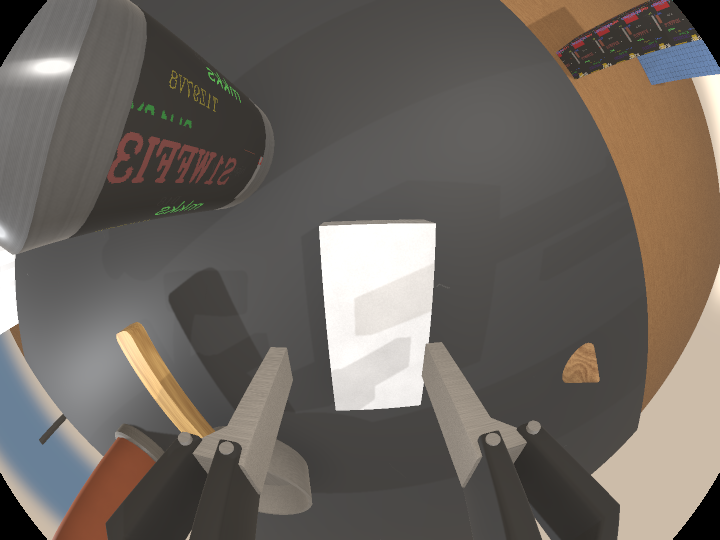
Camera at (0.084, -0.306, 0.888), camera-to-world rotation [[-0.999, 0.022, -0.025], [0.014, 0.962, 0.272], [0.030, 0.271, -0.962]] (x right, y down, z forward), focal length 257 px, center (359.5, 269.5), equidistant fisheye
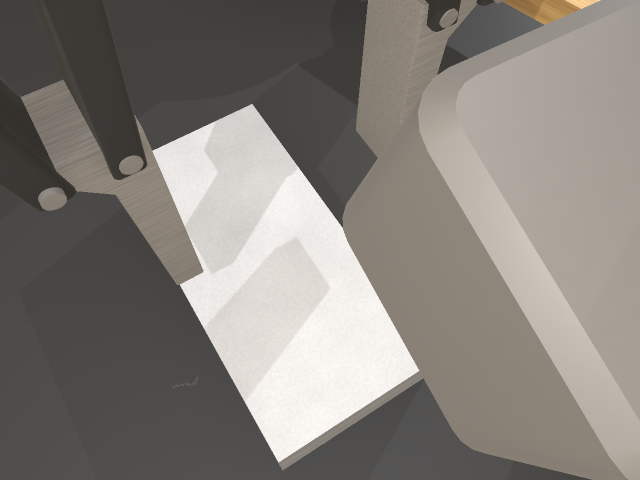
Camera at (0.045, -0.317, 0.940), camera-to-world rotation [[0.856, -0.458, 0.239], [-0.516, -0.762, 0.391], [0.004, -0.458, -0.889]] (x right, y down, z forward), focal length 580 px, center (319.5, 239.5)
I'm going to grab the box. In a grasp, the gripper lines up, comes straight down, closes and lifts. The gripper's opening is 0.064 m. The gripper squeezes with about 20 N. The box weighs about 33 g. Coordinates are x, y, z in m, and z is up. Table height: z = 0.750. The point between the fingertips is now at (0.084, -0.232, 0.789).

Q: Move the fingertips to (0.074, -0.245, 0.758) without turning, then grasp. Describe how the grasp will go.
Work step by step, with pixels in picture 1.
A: Open fingertips: (316, 313) and (428, 309)
Their height above the table: 0.008 m
Way in: clear.
The fingers overlap it by 0.013 m from their tips.
Width at the pads: 0.054 m
Once gripped, the pads press on it head-on.
Weight: about 33 g
Center of mass: (377, 324), 0.007 m horizontally from the middle of where it's gripped
The pads can hold that.
Answer: It's held firmly, and lifts cleanly.

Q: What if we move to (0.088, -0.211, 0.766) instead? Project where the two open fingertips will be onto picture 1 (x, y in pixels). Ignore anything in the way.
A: (296, 370) and (403, 367)

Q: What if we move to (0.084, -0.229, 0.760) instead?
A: (301, 340) and (410, 337)
